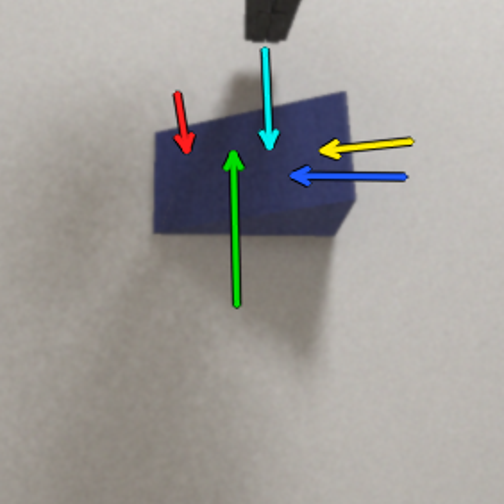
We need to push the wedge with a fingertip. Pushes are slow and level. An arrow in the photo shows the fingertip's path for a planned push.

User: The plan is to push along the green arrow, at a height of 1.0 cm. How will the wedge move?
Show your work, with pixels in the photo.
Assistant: The push goes from (236, 304) to (233, 153).
In the photo, it goes mostly up.
The center of mass is at (272, 171). Projected to the push's height, it's at (271, 175).
The push's line passes left of the center of mass.
Pushing up, left of the center of mass, turns it clockwise.
Answer: It slides, and turns clockwise by about 35° (seen from above).
